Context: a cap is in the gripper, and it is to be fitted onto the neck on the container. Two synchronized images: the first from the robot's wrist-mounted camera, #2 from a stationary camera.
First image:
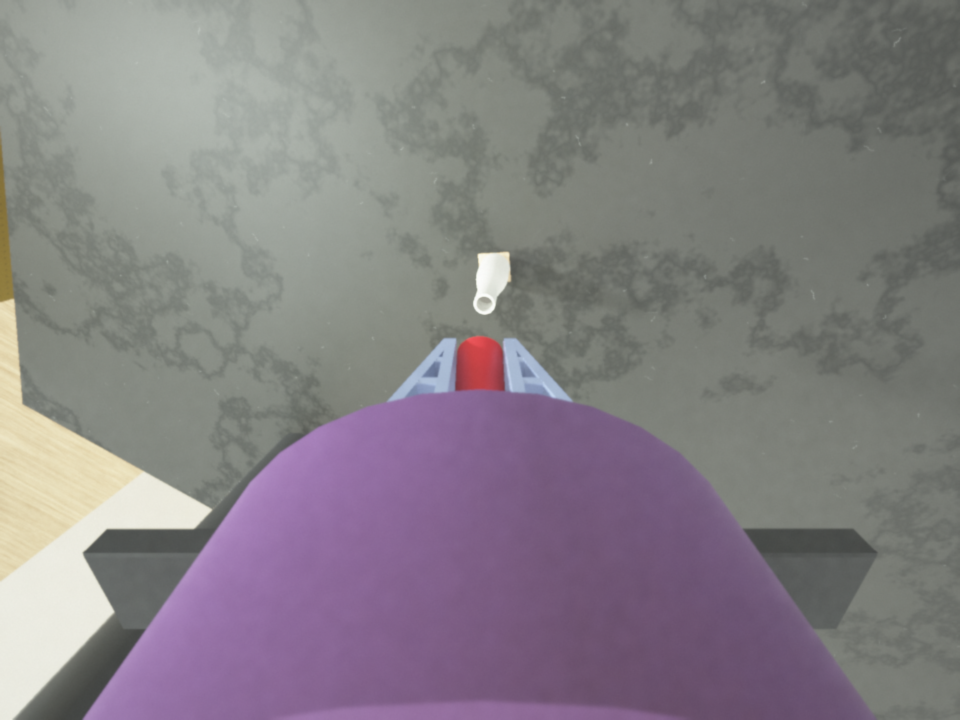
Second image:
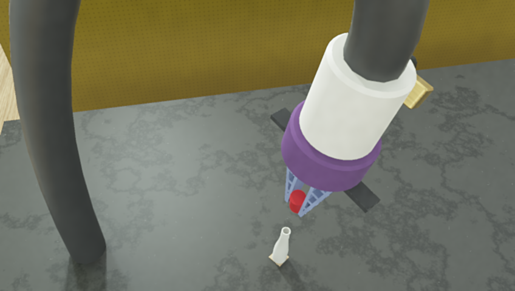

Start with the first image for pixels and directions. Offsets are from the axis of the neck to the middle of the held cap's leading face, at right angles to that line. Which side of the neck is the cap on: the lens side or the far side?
the lens side
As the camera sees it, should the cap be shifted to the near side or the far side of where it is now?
the far side
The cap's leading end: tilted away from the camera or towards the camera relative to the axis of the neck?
towards
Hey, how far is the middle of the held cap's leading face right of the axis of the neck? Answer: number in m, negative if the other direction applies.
0.004
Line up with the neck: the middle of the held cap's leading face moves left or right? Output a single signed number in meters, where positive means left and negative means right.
0.004
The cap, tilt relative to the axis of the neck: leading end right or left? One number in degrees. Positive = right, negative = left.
-10
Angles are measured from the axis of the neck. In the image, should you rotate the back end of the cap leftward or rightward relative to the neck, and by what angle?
Leftward, 10°
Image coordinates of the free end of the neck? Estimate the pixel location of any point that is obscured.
(484, 304)
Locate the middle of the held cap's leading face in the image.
(480, 353)
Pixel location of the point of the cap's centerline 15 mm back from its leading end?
(480, 382)
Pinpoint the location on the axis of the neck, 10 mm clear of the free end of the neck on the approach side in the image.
(482, 311)
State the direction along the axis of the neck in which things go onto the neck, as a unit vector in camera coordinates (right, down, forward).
[0.11, -0.45, 0.88]
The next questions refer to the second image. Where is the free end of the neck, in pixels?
(286, 230)
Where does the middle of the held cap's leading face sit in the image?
(297, 205)
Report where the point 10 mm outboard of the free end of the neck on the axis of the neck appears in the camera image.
(287, 226)
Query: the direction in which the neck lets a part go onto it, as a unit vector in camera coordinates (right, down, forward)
[-0.09, 0.65, 0.76]
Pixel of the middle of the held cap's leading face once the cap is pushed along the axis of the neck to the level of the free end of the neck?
(289, 232)
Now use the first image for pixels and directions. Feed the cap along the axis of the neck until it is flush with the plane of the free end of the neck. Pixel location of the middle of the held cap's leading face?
(493, 301)
